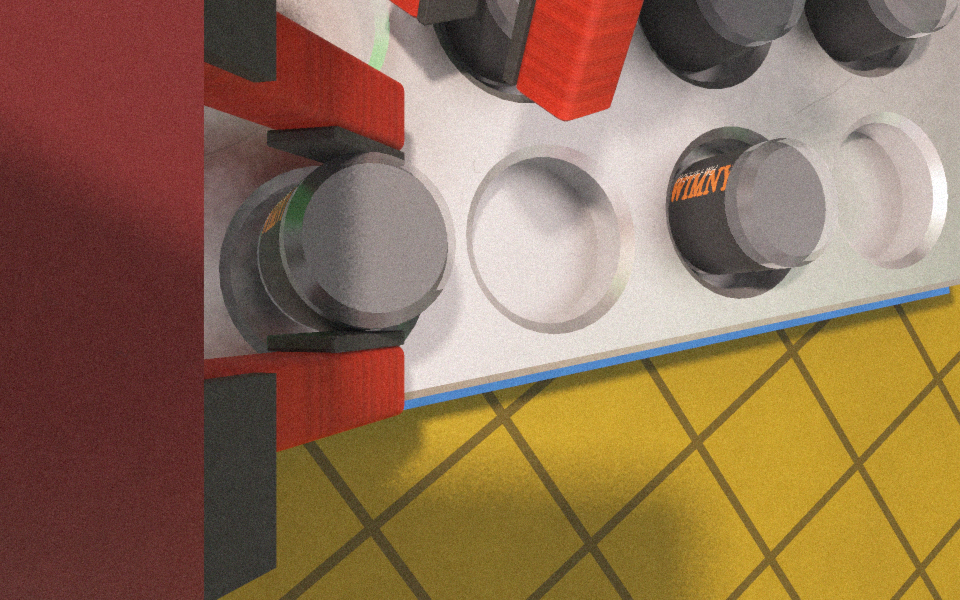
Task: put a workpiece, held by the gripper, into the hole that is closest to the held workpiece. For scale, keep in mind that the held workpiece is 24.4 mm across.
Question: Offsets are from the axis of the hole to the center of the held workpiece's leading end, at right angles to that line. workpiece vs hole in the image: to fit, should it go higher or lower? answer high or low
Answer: low

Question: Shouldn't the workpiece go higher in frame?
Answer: No
